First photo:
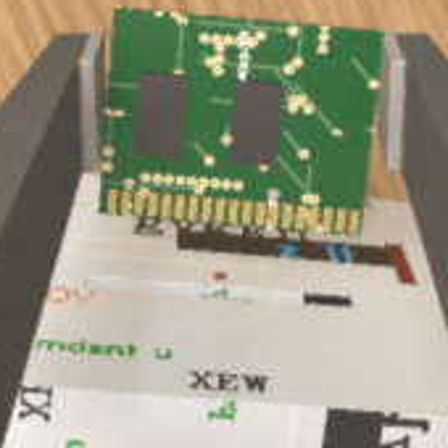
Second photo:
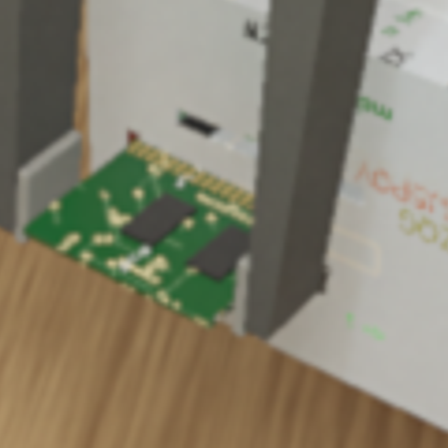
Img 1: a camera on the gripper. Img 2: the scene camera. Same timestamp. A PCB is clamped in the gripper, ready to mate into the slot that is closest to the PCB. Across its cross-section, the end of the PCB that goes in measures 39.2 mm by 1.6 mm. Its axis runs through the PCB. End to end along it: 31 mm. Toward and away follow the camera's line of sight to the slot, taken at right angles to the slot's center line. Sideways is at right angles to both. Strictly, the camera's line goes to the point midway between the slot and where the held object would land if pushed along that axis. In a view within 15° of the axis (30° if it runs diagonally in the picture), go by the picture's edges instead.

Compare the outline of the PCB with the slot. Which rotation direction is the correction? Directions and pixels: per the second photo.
Counterclockwise
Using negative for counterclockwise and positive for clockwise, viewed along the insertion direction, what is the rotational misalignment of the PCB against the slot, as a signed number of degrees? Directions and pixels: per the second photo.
+2.7°
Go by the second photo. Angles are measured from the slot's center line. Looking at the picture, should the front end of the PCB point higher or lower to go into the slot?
lower
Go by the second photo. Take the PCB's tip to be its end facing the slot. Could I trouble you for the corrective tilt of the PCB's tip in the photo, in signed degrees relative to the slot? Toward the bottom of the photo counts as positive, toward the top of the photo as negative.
+3.0°
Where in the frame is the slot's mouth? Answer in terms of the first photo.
(220, 291)
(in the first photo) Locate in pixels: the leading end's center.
(229, 223)
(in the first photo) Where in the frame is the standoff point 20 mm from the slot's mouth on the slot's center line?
(235, 168)
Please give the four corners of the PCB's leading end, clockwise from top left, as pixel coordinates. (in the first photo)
(99, 210), (359, 232), (360, 236), (98, 214)
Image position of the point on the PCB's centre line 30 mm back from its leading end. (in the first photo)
(248, 27)
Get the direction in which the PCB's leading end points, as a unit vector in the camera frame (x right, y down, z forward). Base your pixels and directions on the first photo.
[-0.09, 0.98, 0.16]
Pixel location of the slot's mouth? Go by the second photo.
(267, 155)
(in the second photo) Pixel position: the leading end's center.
(227, 184)
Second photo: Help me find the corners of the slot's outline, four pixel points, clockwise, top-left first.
(175, 108), (363, 189), (363, 204), (176, 123)
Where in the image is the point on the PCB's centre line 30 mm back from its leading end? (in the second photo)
(117, 274)
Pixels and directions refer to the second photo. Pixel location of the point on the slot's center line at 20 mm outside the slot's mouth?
(195, 207)
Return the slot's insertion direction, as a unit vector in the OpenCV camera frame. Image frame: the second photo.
[0.64, -0.41, 0.65]
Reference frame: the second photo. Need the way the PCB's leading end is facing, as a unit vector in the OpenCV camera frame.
[0.62, -0.47, 0.63]
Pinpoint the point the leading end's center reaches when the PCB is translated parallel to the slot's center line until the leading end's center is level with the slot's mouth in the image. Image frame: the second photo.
(267, 155)
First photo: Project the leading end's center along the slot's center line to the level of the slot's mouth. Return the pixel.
(221, 291)
